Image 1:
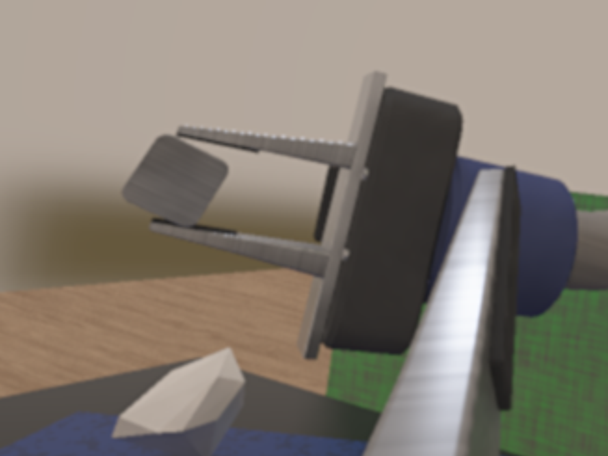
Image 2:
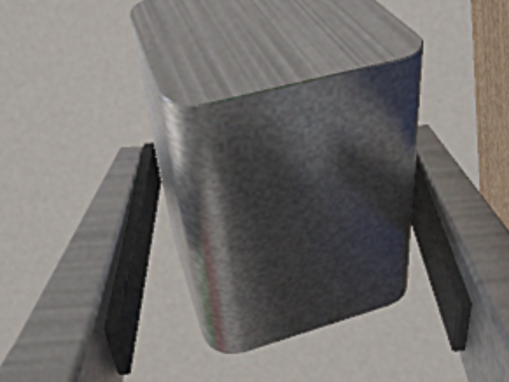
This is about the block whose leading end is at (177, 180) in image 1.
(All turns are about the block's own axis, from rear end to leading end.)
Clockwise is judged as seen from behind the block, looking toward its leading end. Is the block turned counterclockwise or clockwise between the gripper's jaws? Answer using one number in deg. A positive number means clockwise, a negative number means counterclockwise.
-16

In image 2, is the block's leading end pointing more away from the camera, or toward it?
Away

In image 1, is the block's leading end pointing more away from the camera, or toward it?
Toward
